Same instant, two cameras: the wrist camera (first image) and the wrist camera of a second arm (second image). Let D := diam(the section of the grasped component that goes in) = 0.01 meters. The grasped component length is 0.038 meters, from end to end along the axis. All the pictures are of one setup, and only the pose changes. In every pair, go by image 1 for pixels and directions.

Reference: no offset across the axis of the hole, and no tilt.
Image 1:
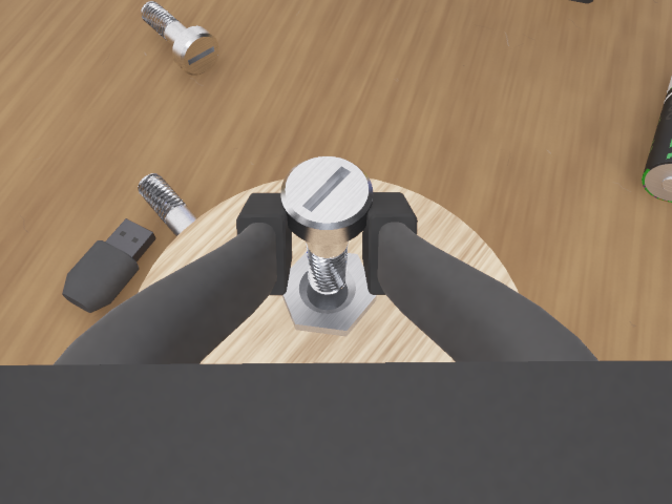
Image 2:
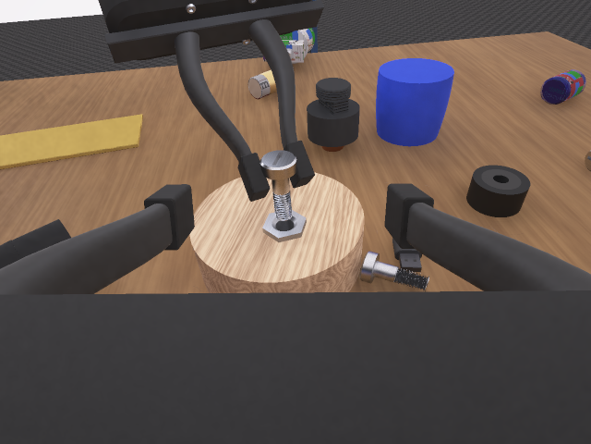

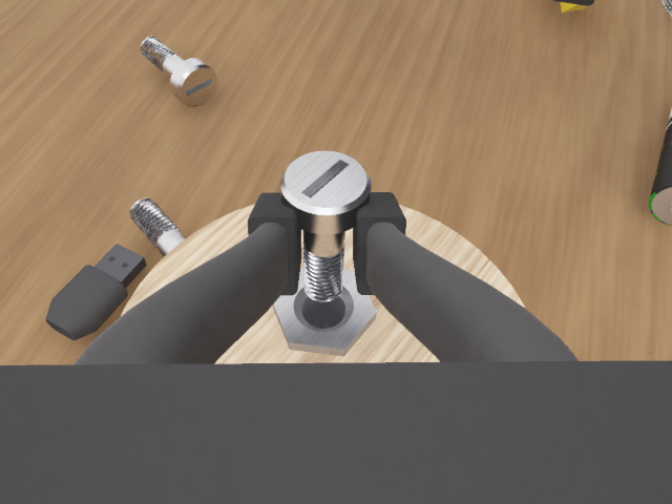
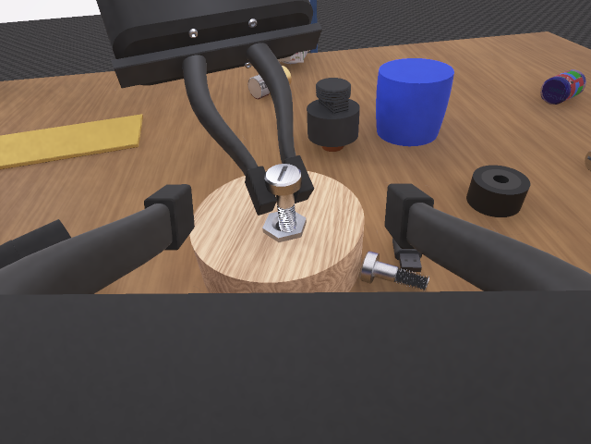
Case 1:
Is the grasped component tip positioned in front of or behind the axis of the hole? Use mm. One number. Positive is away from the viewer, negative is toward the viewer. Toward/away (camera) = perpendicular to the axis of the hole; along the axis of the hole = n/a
5.0

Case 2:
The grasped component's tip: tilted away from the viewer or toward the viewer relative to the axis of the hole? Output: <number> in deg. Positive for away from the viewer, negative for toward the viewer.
-3

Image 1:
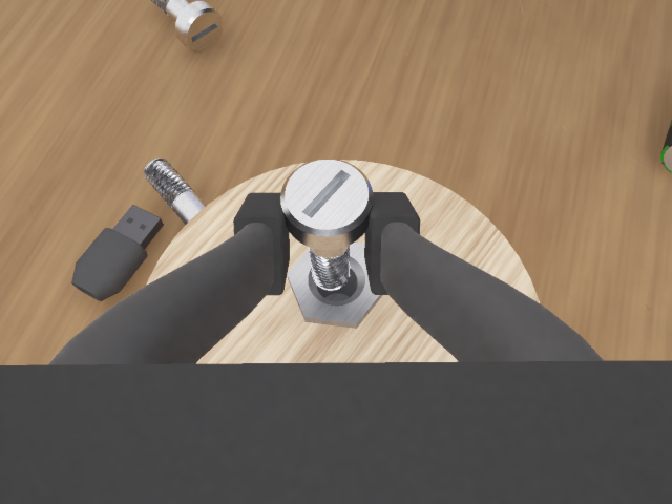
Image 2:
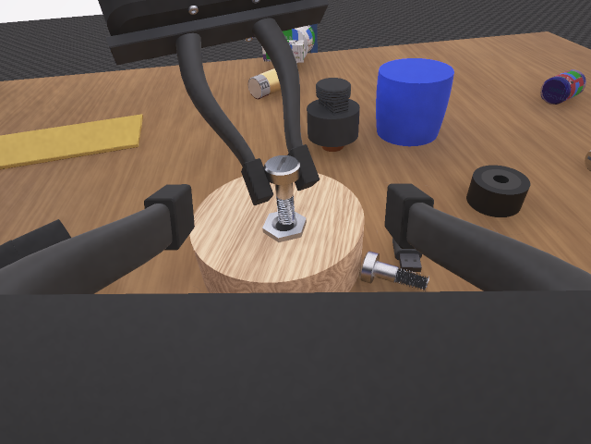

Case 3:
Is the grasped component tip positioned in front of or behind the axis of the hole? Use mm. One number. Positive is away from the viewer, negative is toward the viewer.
0.5

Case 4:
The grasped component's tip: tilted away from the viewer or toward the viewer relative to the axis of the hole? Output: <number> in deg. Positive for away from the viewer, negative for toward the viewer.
0

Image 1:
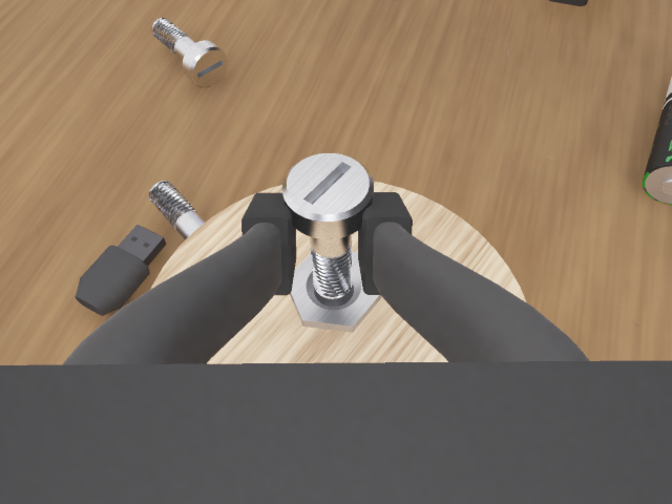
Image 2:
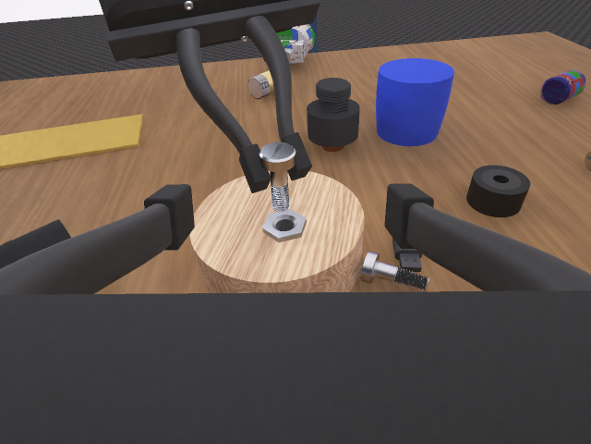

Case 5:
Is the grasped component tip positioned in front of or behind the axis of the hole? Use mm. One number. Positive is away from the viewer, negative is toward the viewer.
-4.3

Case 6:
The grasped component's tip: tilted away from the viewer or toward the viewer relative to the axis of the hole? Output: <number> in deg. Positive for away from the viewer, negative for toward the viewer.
-3
